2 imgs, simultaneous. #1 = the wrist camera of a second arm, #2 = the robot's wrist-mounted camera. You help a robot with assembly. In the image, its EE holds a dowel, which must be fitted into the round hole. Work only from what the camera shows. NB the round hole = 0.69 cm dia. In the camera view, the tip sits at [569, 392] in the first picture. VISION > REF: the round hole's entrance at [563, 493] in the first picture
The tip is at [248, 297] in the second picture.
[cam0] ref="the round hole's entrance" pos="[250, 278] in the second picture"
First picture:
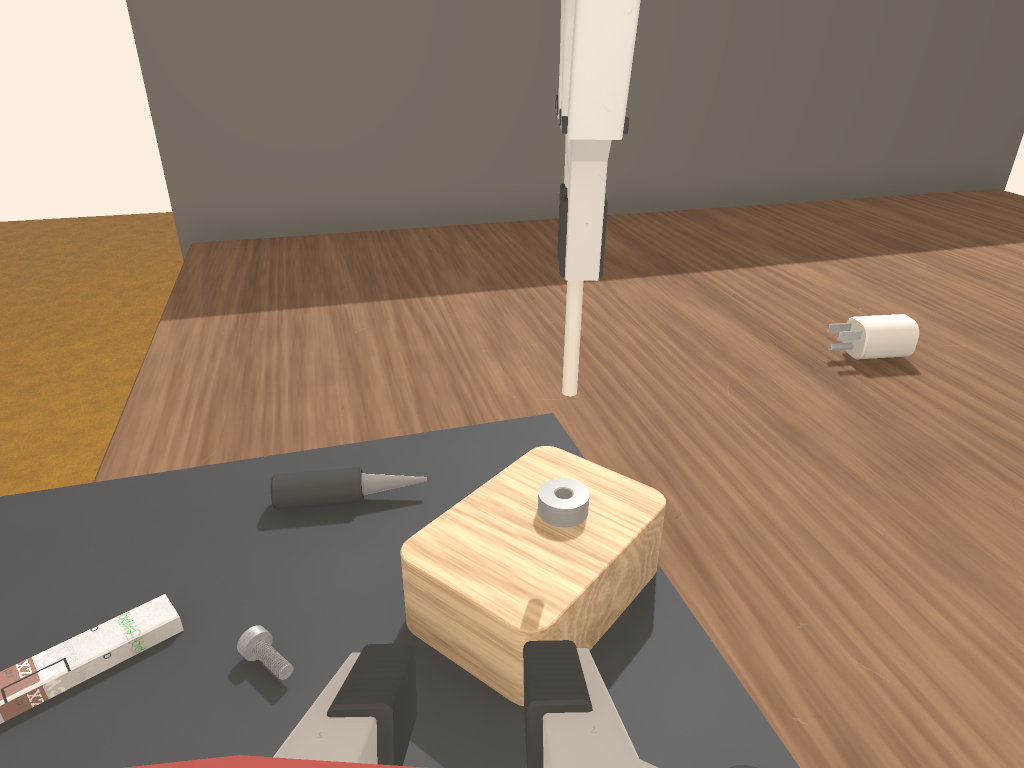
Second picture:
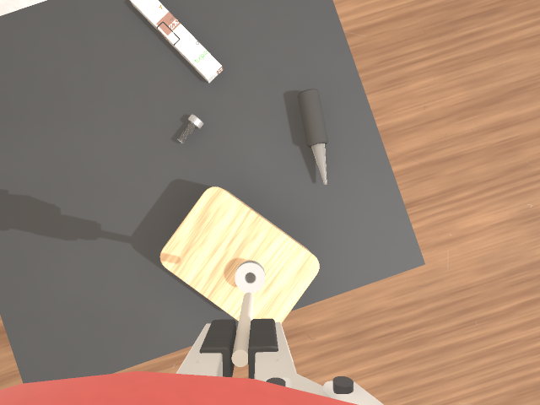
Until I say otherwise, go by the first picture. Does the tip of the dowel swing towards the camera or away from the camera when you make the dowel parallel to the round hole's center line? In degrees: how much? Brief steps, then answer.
If it were straight, the dowel would be seen about 61° from end-on
It's seen about 61° from end-on
Its tail end leans 61 - 61 = 0°
Answer: 0°
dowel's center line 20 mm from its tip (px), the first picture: [572, 341]
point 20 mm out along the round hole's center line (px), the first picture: [566, 449]
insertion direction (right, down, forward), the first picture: [-0.01, 0.88, 0.47]
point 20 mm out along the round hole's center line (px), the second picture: [248, 285]
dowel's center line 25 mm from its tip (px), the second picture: [246, 314]
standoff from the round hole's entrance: 43.9 mm
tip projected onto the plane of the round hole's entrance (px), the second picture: [251, 278]
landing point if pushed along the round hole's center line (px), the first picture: [564, 491]
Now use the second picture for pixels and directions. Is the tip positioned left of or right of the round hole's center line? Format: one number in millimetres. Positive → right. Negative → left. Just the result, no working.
0.8
